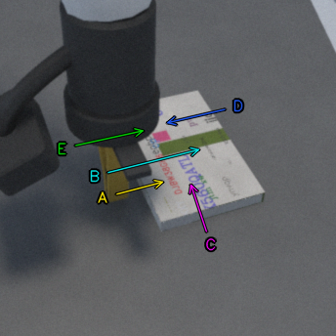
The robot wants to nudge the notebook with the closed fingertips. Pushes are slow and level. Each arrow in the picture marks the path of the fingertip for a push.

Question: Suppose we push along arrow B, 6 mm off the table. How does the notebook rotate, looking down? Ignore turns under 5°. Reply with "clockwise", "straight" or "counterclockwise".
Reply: straight
